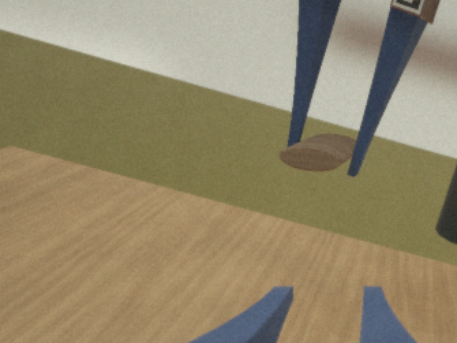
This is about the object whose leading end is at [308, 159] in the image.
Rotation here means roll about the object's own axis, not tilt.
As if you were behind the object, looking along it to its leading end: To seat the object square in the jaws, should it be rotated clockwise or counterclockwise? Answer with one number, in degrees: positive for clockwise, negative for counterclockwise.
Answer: -14

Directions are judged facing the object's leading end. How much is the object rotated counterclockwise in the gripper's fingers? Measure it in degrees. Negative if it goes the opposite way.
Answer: 14

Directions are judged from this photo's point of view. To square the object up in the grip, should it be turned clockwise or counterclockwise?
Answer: Clockwise
